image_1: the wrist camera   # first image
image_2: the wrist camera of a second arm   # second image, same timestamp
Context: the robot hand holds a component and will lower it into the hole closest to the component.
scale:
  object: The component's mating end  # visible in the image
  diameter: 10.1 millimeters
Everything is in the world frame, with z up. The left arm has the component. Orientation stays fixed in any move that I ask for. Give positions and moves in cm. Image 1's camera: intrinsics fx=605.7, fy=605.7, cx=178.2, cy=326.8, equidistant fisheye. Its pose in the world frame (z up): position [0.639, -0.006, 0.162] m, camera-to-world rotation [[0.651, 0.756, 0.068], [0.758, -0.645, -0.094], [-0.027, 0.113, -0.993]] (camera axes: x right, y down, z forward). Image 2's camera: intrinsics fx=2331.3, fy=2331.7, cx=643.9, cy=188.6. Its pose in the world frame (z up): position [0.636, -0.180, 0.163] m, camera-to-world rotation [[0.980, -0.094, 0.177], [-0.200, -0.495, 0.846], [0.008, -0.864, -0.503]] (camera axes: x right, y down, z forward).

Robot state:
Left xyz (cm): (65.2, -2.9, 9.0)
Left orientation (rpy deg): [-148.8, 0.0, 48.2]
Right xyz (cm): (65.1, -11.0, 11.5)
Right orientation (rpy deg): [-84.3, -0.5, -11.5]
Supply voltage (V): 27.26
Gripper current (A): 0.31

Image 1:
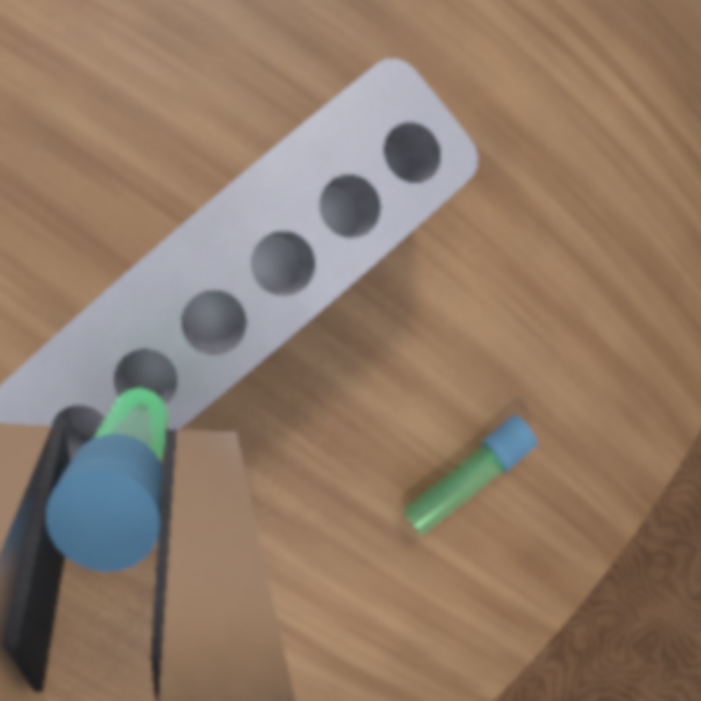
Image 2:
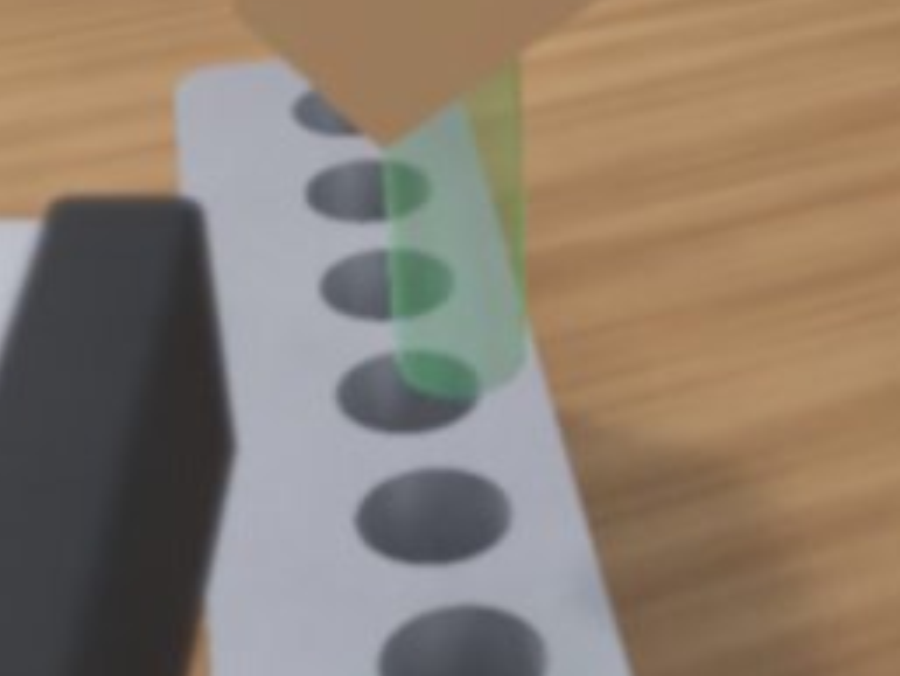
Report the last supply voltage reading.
27.26 V
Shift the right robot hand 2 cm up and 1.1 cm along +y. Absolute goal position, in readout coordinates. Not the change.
(65.1, -9.9, 13.5)
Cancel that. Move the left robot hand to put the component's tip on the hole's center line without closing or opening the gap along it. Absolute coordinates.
(64.9, -2.7, 9.0)
